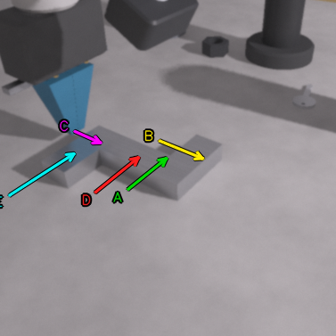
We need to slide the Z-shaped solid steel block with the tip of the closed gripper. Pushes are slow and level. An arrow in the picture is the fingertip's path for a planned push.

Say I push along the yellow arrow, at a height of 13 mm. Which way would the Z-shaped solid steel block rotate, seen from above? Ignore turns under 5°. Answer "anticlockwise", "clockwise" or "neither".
clockwise
